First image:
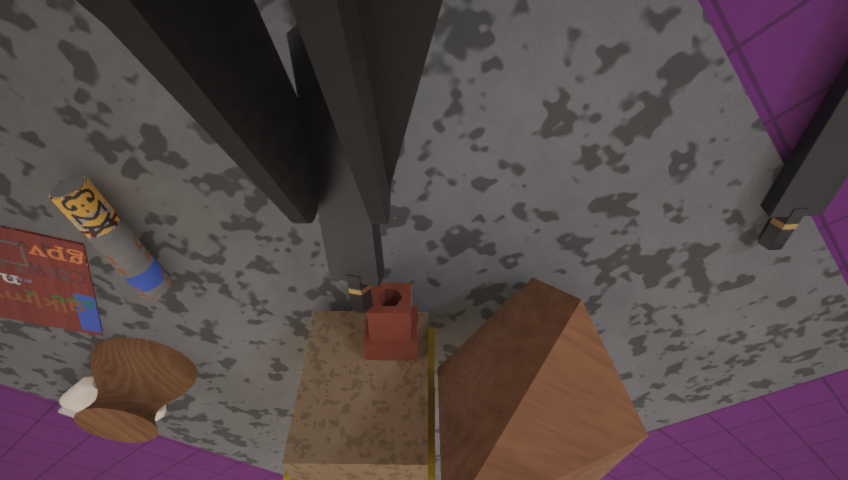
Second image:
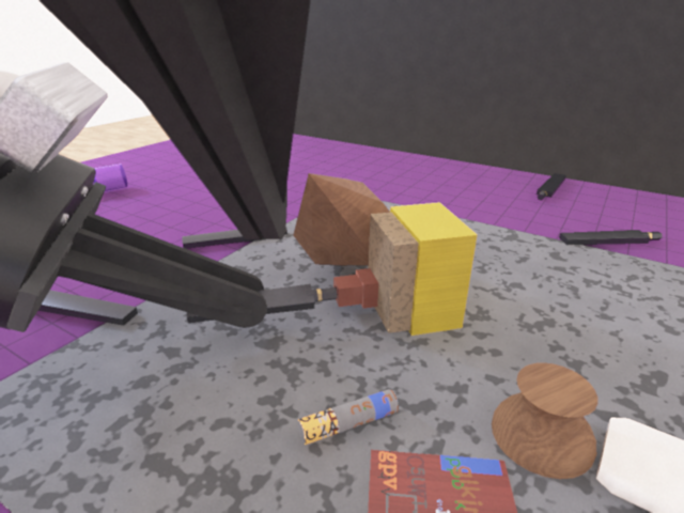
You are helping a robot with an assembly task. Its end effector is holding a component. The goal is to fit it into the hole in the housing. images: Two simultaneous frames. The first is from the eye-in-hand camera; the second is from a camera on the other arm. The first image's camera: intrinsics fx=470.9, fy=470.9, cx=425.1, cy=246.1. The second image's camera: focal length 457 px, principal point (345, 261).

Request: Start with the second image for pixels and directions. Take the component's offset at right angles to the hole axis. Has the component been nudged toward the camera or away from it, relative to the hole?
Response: Toward it
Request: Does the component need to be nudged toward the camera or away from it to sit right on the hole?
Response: Away from it
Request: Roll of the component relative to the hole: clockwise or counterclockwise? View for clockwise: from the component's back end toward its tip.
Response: Clockwise
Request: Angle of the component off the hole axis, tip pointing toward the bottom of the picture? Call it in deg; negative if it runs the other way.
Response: 0
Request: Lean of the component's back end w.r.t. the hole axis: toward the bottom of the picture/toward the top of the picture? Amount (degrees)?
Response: 0°
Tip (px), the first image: (361, 304)
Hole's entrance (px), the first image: (389, 297)
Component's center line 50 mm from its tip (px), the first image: (342, 169)
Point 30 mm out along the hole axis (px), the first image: (384, 226)
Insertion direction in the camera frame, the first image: [-0.01, 0.71, 0.70]
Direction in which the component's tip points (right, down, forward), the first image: [-0.01, 0.71, 0.70]
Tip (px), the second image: (335, 293)
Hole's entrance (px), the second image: (336, 292)
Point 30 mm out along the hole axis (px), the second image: (285, 298)
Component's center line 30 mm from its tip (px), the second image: (283, 299)
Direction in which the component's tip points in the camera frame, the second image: [0.97, -0.10, 0.22]
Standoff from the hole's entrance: 0.20 cm
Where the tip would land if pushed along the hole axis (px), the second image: (339, 292)
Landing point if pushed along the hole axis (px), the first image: (362, 308)
